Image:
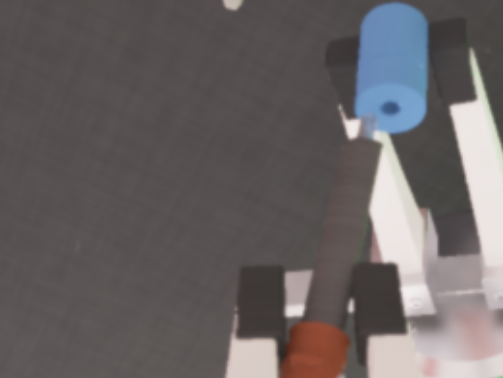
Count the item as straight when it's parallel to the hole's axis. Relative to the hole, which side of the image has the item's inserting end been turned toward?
Right

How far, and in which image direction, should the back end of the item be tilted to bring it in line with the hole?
7° to the right

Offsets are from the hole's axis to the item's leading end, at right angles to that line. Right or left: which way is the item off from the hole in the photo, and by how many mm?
Left, 4.2 mm

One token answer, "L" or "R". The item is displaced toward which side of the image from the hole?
L

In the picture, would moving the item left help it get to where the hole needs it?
No
